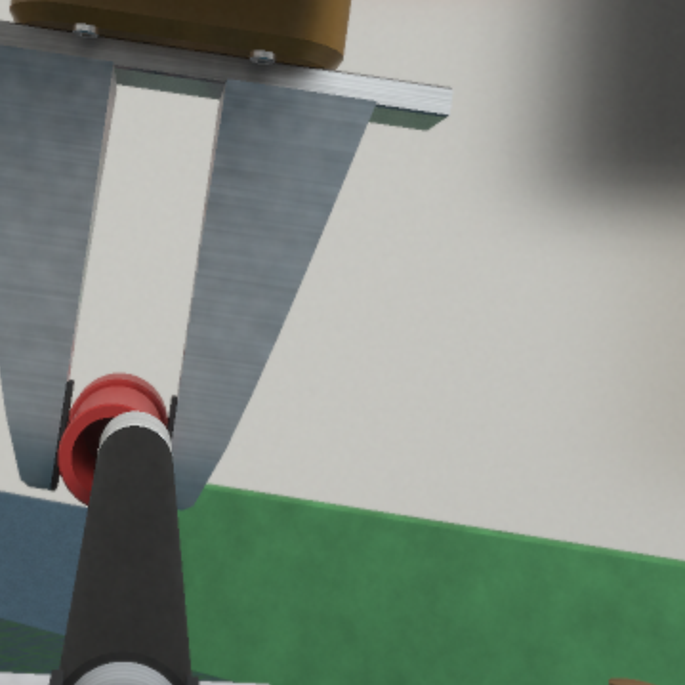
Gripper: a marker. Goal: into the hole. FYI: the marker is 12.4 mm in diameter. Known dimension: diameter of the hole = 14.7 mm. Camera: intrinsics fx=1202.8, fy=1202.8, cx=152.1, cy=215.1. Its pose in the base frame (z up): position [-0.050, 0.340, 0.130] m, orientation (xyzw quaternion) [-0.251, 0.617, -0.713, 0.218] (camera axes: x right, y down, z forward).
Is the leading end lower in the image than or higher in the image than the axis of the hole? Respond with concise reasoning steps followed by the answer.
Leading end at (135, 445), hole at (111, 457)
Gap along the axis ≈ 11.2 mm
Pushed straight in, it lands at (136, 438)
Its miss has a component of 19.6 px up in the image
Scale that way ≈ 5.55 px/mm
Offset = 19.6 / 5.55 = 3.5 mm
Final answer: Higher
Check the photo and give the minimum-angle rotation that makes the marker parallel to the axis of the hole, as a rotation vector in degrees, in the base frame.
[5, 4, 0]
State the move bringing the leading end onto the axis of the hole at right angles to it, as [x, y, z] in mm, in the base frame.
[3.3, 2.5, -3.9]
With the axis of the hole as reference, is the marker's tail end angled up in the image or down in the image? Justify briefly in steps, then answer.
Leading end at (135, 445)
50 mm back along its center line: (131, 531)
If it were straight, that would be at (131, 493)
The difference has a component of 39.1 px down in the image
At about 7.72 px/mm, that's 39.1 / 7.72 = 5.1 mm
Its tail end leans asin(5.1 / 50) = 6° that way, so its leading end points up in the image
Final answer: Down
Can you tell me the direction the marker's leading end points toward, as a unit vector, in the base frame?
[0.63, -0.76, 0.15]
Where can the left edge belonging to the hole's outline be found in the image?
(71, 457)
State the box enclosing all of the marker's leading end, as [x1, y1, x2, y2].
[105, 416, 165, 475]
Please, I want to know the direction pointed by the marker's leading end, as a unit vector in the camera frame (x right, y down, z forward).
[0.00, -0.03, 1.00]
